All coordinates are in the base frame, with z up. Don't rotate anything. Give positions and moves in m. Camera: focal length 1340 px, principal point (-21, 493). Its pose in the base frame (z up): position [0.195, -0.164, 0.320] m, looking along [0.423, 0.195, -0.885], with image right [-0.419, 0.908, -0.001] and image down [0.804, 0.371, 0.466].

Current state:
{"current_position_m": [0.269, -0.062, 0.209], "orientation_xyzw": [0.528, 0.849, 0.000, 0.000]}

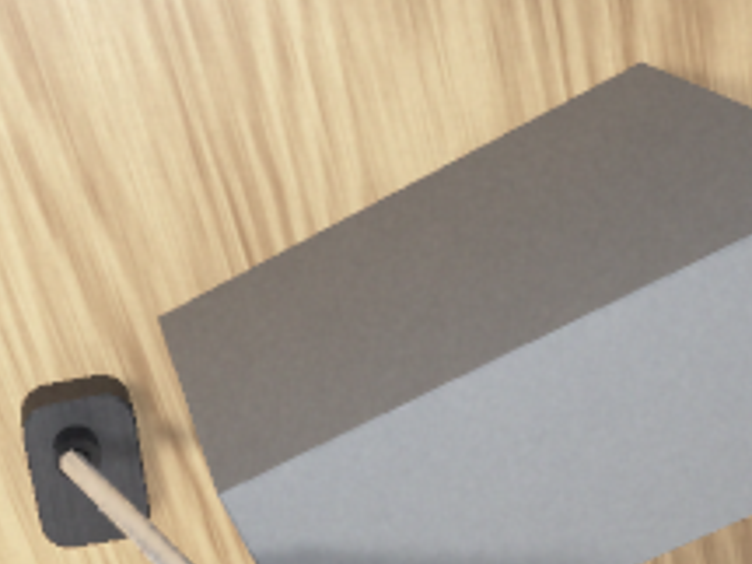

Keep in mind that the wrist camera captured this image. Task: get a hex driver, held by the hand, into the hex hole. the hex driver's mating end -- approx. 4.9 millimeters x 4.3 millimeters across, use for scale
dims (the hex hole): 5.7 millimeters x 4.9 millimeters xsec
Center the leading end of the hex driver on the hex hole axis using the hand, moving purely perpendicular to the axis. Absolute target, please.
[0.269, -0.060, 0.209]
